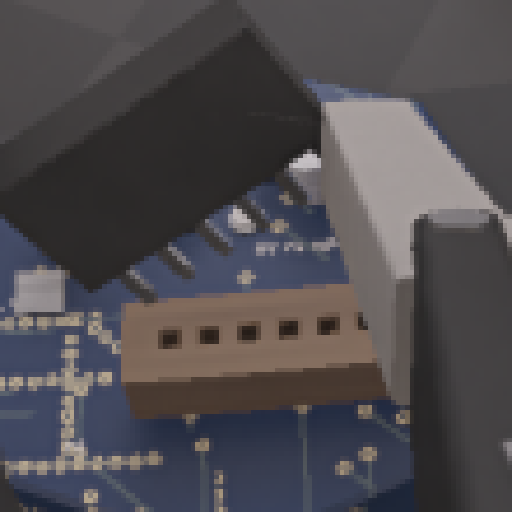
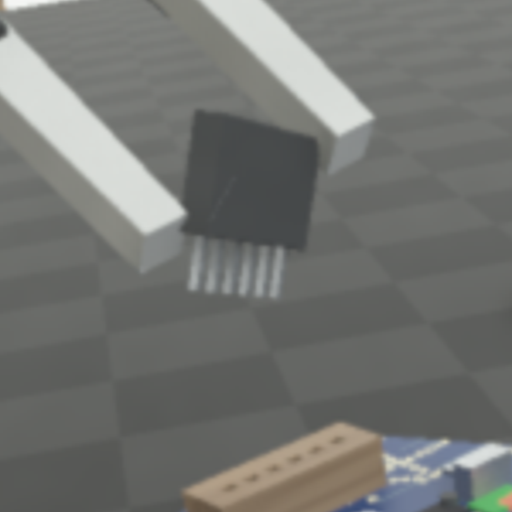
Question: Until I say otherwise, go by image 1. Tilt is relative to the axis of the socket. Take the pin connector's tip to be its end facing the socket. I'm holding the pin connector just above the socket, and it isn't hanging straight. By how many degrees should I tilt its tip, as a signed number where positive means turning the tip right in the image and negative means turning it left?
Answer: -22°

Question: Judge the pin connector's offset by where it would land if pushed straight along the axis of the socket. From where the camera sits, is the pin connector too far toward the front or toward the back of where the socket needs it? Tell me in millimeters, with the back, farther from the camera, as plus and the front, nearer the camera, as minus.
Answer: -6 mm

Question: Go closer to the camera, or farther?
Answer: Farther.

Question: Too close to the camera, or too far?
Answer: Too close.

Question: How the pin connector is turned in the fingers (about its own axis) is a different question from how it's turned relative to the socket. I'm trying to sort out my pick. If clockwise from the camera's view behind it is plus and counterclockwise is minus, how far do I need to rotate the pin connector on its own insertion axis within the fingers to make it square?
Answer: 19°

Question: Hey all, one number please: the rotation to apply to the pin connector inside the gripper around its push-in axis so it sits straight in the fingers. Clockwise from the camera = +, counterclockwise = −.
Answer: 19°

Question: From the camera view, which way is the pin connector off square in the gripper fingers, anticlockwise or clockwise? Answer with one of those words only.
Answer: anticlockwise

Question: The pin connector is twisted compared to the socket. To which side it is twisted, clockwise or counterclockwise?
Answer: Counterclockwise

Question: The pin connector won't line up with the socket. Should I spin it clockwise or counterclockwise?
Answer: Spin it 19° clockwise.

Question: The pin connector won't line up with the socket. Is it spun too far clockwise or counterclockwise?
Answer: It's spun 19° too far counterclockwise.
